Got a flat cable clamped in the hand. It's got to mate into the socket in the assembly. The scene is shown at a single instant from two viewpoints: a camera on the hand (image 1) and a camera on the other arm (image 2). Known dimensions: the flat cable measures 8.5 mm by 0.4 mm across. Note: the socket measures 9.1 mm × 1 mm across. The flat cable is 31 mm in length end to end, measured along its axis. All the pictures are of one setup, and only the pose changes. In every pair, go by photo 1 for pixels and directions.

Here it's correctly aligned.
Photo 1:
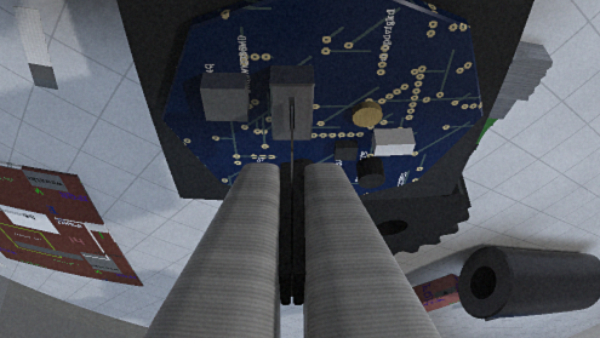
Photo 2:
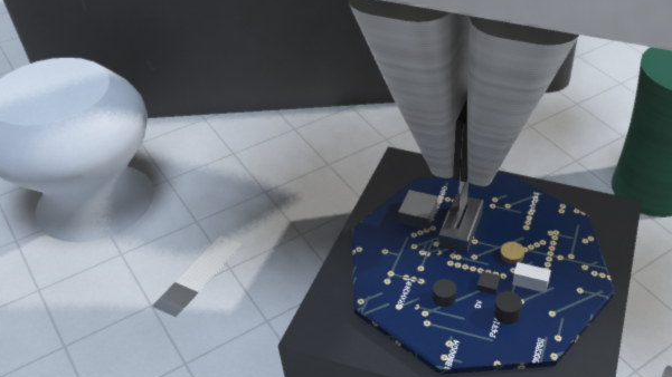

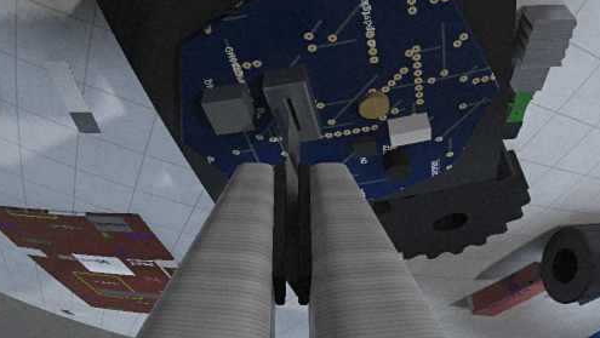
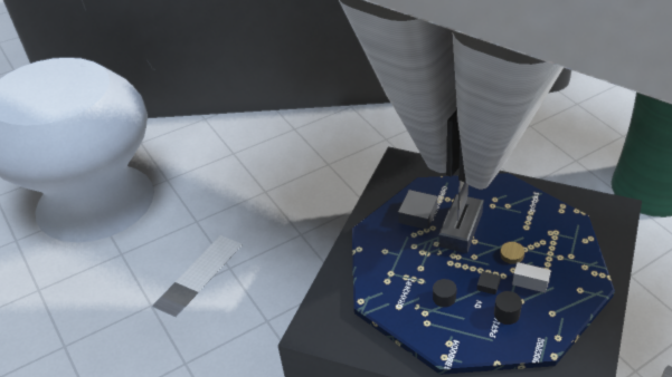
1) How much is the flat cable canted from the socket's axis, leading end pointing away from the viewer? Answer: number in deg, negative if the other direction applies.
0
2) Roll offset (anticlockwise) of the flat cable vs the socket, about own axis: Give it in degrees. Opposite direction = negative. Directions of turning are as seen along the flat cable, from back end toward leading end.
0

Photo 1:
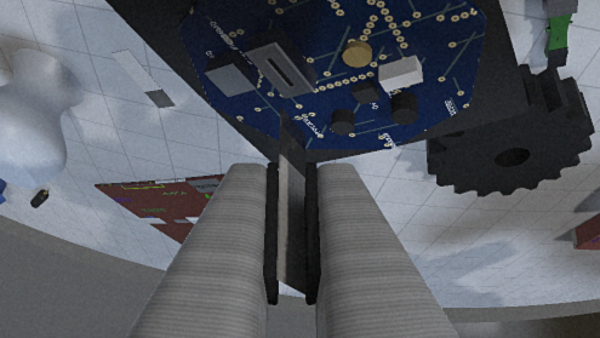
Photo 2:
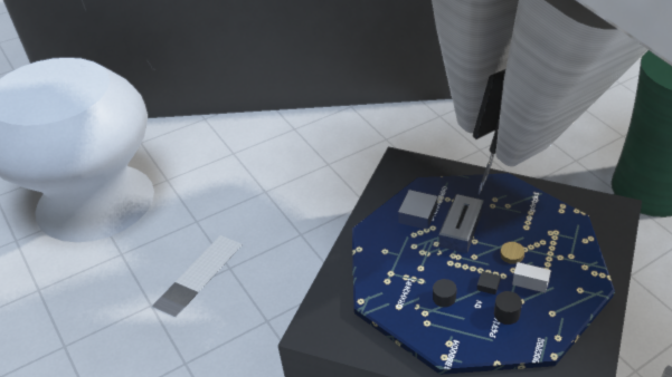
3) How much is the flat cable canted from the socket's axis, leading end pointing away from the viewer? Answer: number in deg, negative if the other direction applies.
6
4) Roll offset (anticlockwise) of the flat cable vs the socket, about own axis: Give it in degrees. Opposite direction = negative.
-2
